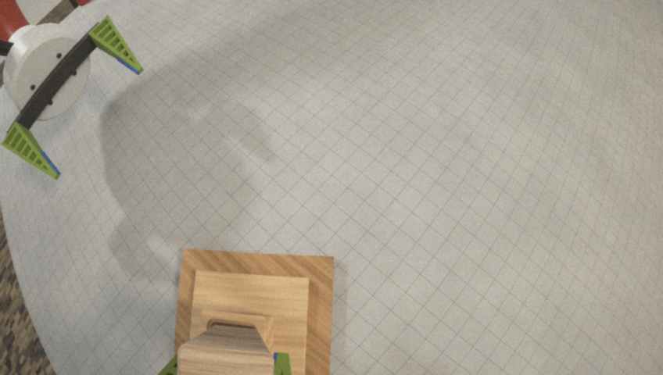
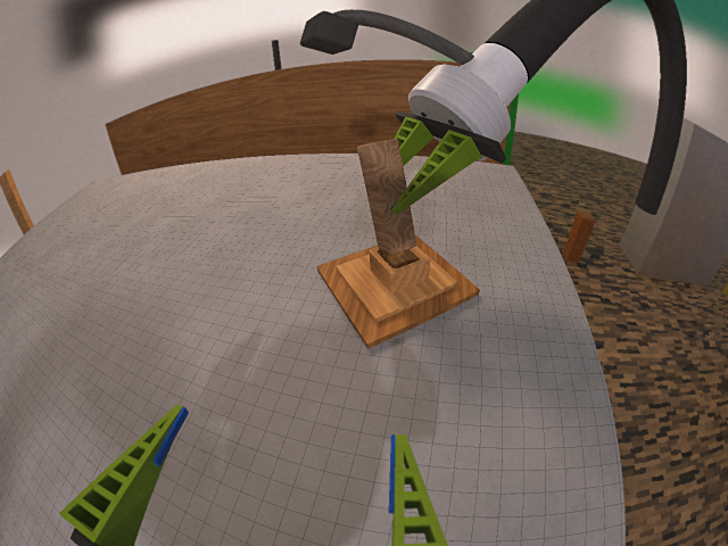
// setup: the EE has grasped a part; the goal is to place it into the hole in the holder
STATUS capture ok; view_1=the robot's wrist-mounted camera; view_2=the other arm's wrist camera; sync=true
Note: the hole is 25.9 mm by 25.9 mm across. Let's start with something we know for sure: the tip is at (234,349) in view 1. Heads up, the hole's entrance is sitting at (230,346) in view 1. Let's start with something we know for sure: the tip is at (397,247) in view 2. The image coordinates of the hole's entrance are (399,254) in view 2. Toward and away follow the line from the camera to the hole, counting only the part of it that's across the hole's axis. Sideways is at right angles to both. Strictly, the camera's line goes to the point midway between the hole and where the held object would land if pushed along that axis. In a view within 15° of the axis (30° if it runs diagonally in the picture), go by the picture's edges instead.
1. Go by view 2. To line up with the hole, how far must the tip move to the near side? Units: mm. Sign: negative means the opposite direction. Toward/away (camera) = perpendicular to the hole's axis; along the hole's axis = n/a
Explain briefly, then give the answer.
View 2: tip at (397,247), hole at (399,254)
View 1: tip at (234,349), hole at (230,346)
Let g be the gap along the axis, d the offset away from view 2's camera, and s the offset to the right in view 2
s ≈ -1.8 mm
In view 2 it looks 5.5 mm out along the axis: 0.8 g + 0.6 d = 5.5
In view 1 it looks 2.1 mm across the axis (down is positive): 0.82 d + 0.57 s = 2.1
Solving: g = 4.0 mm, d = 3.8 mm
=> 3.8
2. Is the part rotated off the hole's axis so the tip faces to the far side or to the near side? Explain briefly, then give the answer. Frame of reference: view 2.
If it were straight, the part would be seen about 55° from end-on
It's seen about 70° from end-on
Its tail end leans 70 - 55 = 15° to the far side, so its tip points to the near side
=> near side
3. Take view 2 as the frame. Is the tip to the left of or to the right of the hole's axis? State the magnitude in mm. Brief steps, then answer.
Tip at (397,247), hole at (399,254)
Gap along the axis ≈ 4.0 mm
Pushed straight in, it lands at (397,251)
Its miss has a component of 2.2 px left
Scale that way ≈ 1.19 px/mm
Offset = 2.2 / 1.19 = 1.8 mm
=> 1.8 mm left
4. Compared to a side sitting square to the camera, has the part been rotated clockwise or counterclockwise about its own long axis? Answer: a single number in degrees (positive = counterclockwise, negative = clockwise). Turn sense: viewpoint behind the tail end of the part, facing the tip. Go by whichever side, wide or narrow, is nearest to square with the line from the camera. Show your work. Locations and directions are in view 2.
Across its tip, its midline runs from (385,252) to (408,243)
Square to the camera, that would run from (383,250) to (410,245)
So it's rolled about 28° counterclockwise
=> 28
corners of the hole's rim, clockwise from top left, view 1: (210,321), (253,326), (251,372), (207,365)
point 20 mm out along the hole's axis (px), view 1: (215,350)
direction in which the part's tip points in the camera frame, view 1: [-0.25, 0.36, 0.90]
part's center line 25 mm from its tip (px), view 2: (392,219)
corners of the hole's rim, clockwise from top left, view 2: (378,251), (403,242), (421,257), (394,267)
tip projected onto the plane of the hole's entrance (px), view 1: (237,348)
